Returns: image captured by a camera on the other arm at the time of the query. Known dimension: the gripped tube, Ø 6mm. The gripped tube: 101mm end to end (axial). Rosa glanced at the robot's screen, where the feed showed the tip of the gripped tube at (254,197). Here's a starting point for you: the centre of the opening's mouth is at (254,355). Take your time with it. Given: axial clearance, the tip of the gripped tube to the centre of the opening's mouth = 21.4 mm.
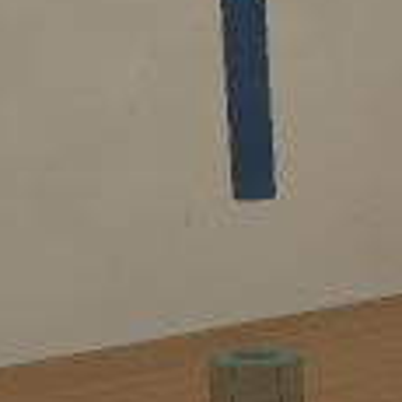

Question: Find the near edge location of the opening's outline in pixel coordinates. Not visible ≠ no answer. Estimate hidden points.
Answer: (254,360)

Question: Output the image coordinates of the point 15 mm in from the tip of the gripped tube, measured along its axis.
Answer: (248,89)

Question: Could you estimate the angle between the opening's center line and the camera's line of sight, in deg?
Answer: 79 degrees

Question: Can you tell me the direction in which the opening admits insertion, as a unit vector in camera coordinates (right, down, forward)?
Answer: [0.02, 0.98, 0.17]

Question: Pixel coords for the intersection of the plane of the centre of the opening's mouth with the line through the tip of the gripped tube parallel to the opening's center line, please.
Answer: (260,347)

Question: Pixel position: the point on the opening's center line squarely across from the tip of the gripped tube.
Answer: (248,201)

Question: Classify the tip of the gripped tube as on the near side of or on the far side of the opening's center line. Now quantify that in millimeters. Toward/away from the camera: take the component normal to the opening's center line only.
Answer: Unclear from this view: probably between 1 mm to the far side and 12 mm to the far side. I'd look again from closer, or from another side.

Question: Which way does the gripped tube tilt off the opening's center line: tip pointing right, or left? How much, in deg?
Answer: Right, 1 degree

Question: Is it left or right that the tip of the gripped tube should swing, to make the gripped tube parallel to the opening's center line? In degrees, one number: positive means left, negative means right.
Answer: 1

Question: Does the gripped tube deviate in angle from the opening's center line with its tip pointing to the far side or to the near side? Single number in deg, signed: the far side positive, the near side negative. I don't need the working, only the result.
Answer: 3

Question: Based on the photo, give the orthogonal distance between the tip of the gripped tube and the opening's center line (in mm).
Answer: 5 mm
